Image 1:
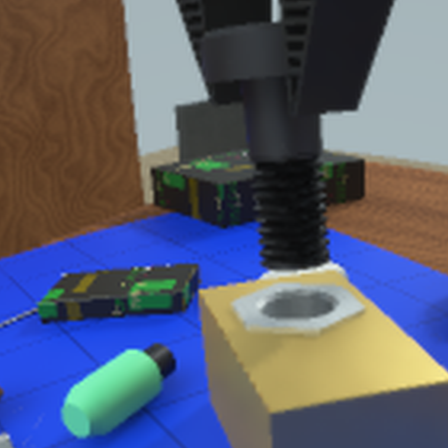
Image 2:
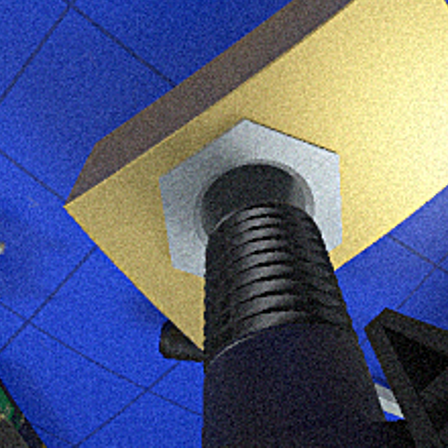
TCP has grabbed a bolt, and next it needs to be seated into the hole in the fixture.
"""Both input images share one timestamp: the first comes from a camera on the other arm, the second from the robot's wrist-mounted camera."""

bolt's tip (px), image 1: x=295, y=262
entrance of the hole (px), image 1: x=297, y=304
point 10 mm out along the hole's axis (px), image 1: x=295, y=271
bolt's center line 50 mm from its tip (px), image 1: x=280, y=85
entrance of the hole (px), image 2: x=254, y=214
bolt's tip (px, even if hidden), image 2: x=264, y=247
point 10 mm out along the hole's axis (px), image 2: x=262, y=239
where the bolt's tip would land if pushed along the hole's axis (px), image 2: x=254, y=214
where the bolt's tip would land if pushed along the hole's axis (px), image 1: x=297, y=304

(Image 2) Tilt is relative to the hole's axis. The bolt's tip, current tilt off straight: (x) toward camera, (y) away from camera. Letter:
x

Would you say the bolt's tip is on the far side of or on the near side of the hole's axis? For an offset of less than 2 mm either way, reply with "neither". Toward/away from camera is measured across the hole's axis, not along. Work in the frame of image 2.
neither

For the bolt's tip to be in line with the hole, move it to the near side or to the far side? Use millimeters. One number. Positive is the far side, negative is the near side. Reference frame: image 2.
0.0
